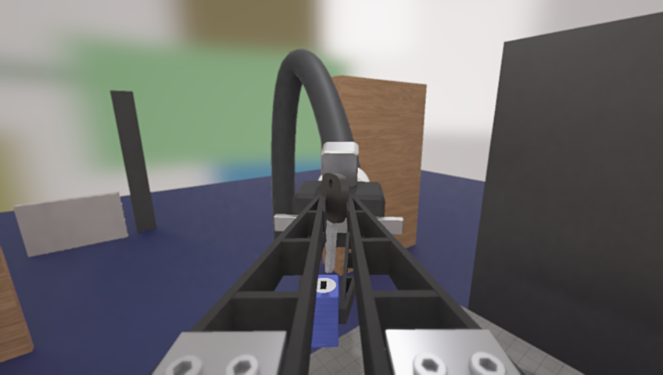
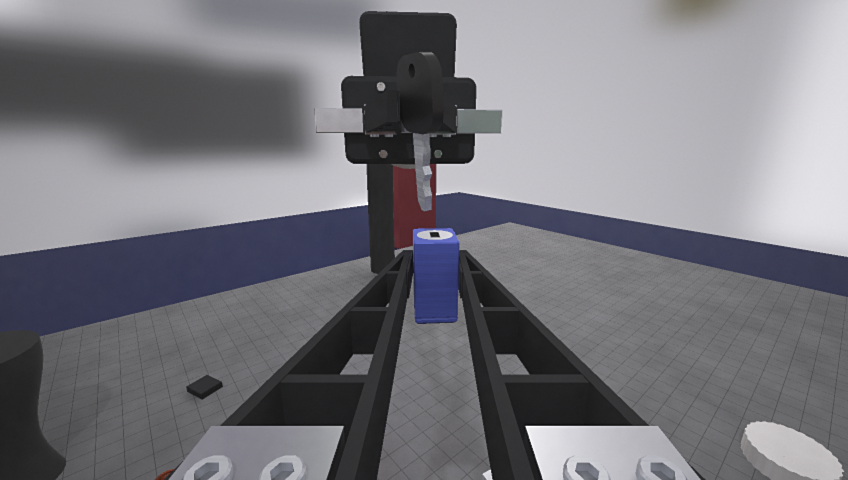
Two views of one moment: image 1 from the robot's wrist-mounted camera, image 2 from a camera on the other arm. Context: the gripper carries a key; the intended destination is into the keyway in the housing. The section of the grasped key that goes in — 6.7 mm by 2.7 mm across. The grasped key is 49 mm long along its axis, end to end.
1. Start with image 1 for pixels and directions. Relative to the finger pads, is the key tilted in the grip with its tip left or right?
left
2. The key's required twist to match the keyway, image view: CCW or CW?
CW
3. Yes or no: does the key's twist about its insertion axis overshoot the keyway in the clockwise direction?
No
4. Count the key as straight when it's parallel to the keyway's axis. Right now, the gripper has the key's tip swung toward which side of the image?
Left
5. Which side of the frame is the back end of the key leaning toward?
Right
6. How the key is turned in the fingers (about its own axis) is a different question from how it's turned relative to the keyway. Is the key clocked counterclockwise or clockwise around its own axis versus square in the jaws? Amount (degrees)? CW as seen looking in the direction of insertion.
Hard to tell from this view: somewhere between 18° counterclockwise and 49° counterclockwise. I'd look again from closer, or from another side.
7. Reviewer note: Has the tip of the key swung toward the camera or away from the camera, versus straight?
The tip has swung 7° toward the camera.
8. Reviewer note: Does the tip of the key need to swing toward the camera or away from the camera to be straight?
The tip needs to swing 7° away from the camera.
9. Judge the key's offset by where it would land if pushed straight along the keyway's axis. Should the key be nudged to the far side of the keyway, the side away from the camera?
Yes
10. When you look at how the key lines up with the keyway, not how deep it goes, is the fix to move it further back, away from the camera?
Yes
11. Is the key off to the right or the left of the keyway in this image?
The right
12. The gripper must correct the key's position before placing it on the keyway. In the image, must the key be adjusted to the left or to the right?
To the left
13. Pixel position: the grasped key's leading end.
x=328, y=271
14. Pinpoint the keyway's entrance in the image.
x=323, y=285
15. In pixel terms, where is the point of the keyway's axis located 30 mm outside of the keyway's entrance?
x=322, y=230
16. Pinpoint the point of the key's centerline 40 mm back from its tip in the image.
x=333, y=192
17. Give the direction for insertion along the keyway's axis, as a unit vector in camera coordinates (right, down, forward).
[0.00, 0.97, 0.26]
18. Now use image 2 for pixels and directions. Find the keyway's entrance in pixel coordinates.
x=434, y=234
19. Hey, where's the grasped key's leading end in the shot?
x=426, y=209
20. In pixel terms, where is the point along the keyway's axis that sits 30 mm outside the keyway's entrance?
x=434, y=147
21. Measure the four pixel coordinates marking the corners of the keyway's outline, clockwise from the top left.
x=429, y=232, x=438, y=232, x=440, y=237, x=430, y=237
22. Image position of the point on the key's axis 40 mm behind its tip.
x=418, y=86
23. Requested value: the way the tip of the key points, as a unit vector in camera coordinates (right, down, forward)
[0.05, 0.92, 0.39]
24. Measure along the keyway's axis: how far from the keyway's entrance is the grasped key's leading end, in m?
0.0087 m
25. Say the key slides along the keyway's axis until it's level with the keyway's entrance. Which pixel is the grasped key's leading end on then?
x=426, y=233
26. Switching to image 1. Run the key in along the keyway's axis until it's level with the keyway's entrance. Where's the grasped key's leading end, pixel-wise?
x=328, y=287
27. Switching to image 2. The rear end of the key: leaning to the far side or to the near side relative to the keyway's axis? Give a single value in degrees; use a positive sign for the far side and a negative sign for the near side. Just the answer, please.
-7
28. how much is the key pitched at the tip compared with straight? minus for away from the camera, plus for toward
-7°
